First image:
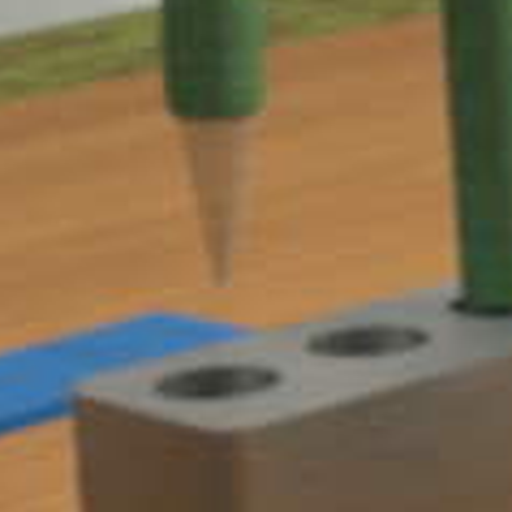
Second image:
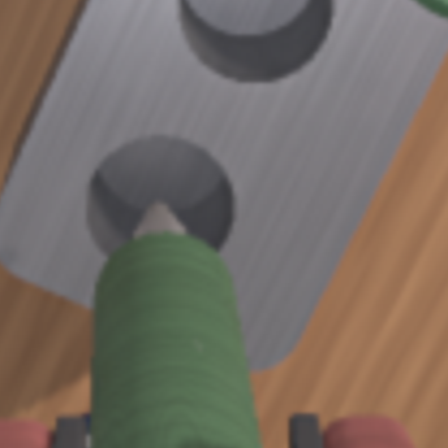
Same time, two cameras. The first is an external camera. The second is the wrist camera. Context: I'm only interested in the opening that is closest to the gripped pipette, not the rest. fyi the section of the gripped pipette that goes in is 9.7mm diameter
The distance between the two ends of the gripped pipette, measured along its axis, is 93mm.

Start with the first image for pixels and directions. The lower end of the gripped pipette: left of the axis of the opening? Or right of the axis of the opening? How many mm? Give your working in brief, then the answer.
Tip at (223, 281), opening at (216, 382)
Gap along the axis ≈ 11.6 mm
Pushed straight in, it lands at (230, 374)
Its miss has a component of 14.6 px right
Scale that way ≈ 8.3 px/mm
Offset = 14.6 / 8.3 = 1.8 mm
So: 1.8 mm right

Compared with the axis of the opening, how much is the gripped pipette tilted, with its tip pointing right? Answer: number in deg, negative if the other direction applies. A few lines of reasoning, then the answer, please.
Tip at (223, 281)
30 mm back along its center line: (212, 36)
If it were straight, that would be at (204, 36)
The difference has a component of 7.5 px right
At about 8.33 px/mm, that's 7.5 / 8.33 = 0.9 mm
Its tail end leans asin(0.9 / 30) = 2° that way, so its tip points left
So: -2
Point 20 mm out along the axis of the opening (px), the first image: (203, 219)
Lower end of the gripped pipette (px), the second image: (158, 212)
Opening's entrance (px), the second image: (160, 208)
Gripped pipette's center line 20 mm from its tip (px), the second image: (163, 291)
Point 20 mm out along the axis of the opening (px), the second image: (157, 280)
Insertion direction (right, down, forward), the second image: [0.01, -0.26, 0.96]
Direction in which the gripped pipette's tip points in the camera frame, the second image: [-0.02, -0.27, 0.96]
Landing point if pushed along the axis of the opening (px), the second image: (159, 174)
